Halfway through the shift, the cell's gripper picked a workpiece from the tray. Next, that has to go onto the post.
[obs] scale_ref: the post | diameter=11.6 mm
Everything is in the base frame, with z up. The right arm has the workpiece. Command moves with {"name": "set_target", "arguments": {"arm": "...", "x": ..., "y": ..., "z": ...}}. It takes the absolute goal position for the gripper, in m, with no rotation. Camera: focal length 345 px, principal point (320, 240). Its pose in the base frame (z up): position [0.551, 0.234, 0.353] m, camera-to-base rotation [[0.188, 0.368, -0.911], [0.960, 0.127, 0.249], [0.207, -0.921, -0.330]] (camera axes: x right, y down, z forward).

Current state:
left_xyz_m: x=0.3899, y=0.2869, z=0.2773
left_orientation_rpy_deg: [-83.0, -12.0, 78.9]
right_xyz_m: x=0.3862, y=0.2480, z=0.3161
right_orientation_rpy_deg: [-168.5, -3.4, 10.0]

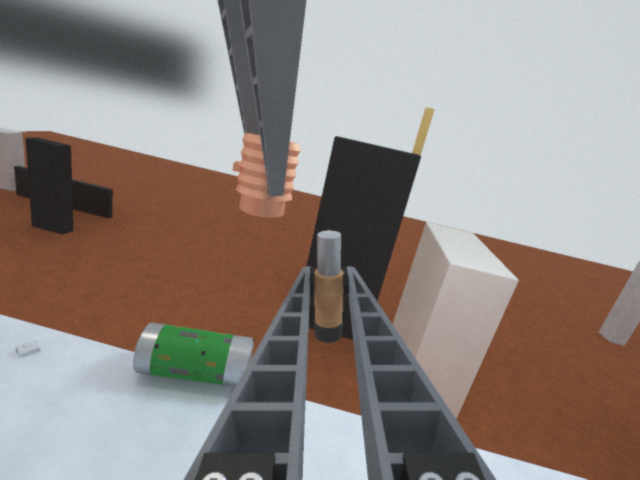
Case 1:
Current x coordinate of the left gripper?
0.3899 m
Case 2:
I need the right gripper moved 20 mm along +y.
{"name": "set_target", "arguments": {"arm": "right", "x": 0.3862, "y": 0.2680, "z": 0.3161}}
